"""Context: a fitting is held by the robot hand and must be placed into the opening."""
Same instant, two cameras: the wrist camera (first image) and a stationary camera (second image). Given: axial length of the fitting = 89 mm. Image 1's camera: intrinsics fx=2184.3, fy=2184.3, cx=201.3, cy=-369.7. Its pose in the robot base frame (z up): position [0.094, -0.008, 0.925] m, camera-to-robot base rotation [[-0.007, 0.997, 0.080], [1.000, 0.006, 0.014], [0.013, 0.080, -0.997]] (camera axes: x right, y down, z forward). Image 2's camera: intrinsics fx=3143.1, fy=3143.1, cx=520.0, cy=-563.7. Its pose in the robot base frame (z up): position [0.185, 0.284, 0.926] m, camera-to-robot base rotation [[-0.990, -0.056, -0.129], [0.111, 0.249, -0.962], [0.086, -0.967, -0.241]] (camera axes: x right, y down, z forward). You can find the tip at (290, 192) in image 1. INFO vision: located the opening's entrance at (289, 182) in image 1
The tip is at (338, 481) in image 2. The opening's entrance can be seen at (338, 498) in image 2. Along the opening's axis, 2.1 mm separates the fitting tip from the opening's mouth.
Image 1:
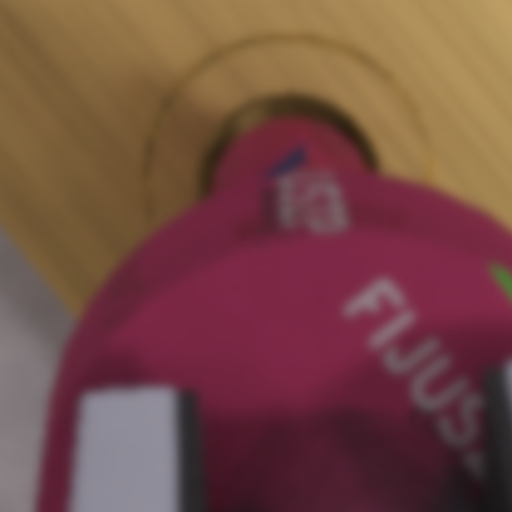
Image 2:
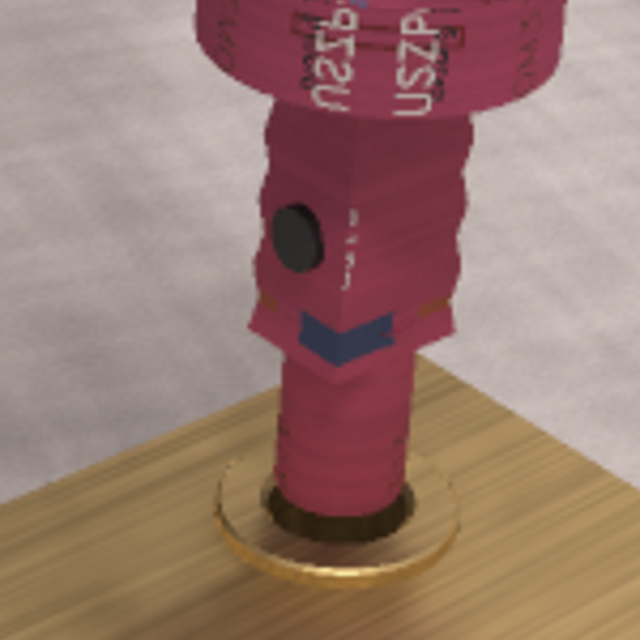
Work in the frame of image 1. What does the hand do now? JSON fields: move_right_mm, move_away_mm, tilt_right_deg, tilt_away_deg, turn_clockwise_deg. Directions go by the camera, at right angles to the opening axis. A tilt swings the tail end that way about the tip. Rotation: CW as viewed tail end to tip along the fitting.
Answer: {"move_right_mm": 0.0, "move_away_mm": -0.1, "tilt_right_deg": 0, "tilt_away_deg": 0, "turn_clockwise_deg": 0}
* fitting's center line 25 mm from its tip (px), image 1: (309, 305)
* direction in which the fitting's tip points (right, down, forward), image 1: [-0.01, -0.07, 1.00]
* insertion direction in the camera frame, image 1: [-0.01, -0.08, 1.00]
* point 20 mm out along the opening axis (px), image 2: (352, 321)
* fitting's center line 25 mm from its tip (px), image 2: (358, 257)
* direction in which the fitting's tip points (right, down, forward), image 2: [-0.09, 0.97, 0.24]
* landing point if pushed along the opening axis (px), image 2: (337, 499)
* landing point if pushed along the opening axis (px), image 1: (289, 184)
